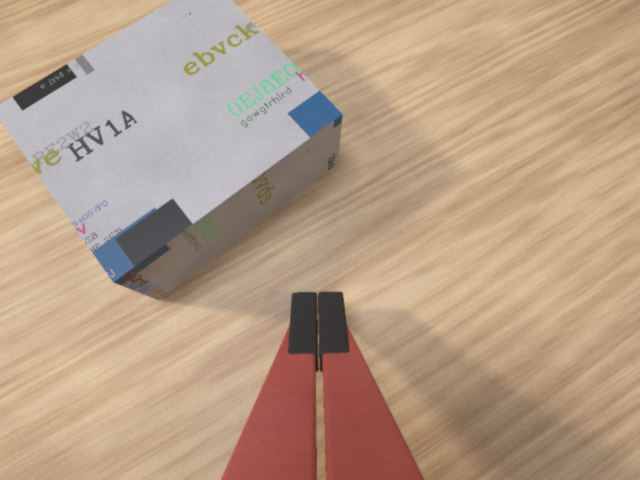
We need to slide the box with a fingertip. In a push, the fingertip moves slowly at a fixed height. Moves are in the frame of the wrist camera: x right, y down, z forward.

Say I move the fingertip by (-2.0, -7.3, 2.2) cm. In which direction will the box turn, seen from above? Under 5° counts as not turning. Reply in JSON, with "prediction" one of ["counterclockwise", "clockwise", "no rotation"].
{"prediction": "counterclockwise"}

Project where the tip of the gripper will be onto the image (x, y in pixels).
(265, 98)

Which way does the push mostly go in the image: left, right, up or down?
up

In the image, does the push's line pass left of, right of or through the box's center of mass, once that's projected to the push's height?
Right of it
